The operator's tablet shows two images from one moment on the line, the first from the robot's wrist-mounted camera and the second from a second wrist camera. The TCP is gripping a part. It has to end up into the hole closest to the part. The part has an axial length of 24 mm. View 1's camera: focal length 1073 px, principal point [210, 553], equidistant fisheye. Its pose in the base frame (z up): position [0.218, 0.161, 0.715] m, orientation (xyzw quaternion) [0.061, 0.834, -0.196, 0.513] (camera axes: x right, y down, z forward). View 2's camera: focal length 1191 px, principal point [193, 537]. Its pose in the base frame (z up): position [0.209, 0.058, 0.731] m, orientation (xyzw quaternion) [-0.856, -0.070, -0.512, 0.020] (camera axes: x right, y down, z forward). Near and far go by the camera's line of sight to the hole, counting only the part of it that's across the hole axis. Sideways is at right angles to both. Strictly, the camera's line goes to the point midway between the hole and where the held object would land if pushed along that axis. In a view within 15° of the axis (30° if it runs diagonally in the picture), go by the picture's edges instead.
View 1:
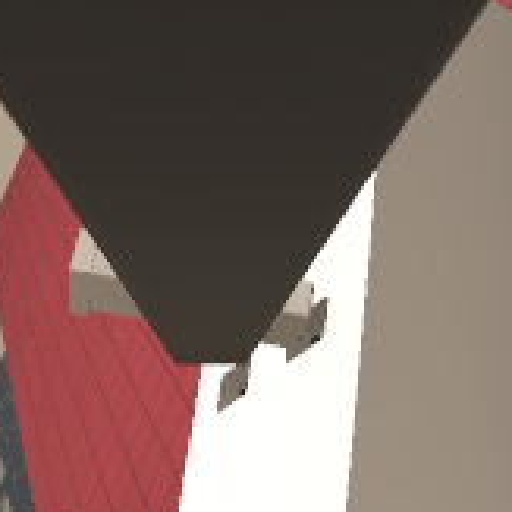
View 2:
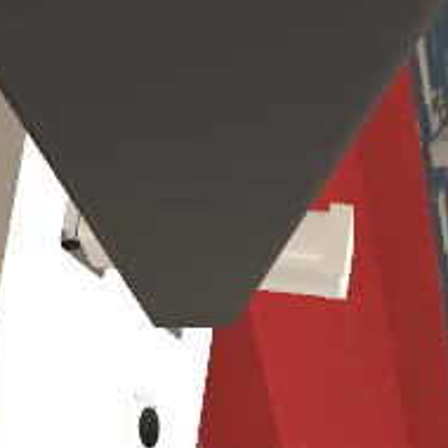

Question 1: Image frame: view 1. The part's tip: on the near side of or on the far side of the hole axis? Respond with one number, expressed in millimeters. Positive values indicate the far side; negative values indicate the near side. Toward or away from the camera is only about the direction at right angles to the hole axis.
-2
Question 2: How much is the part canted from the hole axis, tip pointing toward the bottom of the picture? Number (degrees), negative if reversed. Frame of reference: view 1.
-10.4
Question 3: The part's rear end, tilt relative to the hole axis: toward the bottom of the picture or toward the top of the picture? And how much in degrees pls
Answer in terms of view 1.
Down, 10.4°
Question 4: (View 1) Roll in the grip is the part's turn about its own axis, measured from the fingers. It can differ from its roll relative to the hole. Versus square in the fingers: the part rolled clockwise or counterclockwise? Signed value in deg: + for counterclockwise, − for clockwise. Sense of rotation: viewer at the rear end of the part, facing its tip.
3.0
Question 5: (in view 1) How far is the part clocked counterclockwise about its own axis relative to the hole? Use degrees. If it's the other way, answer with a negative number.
-0.3
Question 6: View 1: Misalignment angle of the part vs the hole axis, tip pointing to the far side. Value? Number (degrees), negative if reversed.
-17.5
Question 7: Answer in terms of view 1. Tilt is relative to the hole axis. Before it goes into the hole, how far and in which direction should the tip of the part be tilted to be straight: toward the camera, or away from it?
17.5° away from the camera
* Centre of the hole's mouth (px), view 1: [306, 330]
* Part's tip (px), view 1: [305, 317]
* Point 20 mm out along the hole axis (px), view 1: [131, 260]
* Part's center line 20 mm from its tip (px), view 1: [112, 278]
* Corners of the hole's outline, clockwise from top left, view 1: [289, 324], [328, 294], [324, 337], [284, 366]
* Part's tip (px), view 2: [86, 229]
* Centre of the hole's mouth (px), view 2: [86, 237]
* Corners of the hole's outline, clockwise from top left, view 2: [68, 192], [112, 230], [103, 281], [58, 246]
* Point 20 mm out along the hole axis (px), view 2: [283, 218]
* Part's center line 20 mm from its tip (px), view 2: [304, 249]
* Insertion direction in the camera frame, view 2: [-0.88, -0.04, 0.48]
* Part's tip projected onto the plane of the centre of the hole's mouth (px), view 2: [74, 230]
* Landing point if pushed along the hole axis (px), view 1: [316, 321]
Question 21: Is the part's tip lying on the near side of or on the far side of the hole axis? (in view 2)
Near side
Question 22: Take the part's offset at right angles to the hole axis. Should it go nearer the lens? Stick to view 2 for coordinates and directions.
No
